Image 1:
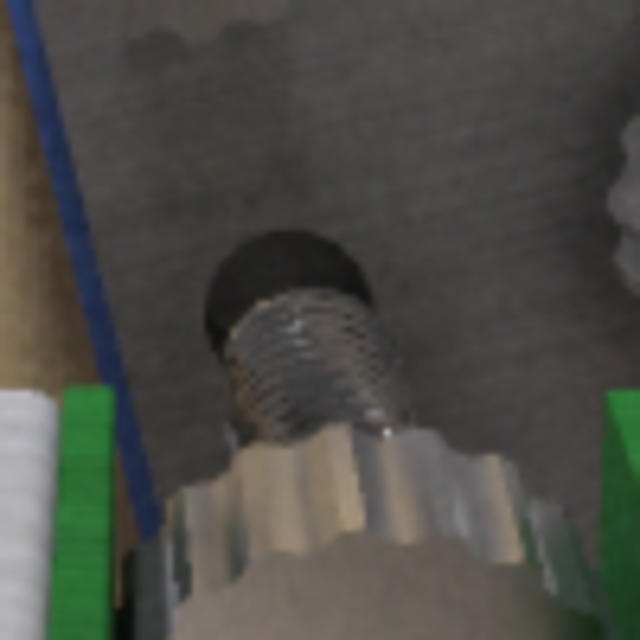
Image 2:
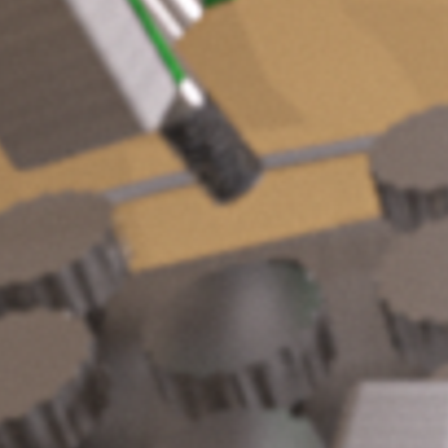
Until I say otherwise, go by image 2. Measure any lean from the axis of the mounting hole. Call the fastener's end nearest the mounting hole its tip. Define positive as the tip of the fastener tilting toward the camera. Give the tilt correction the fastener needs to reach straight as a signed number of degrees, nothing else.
-8
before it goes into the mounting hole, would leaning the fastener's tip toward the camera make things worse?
yes
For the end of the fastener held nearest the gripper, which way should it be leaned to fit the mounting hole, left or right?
right
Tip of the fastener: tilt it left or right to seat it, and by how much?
Left by 18°
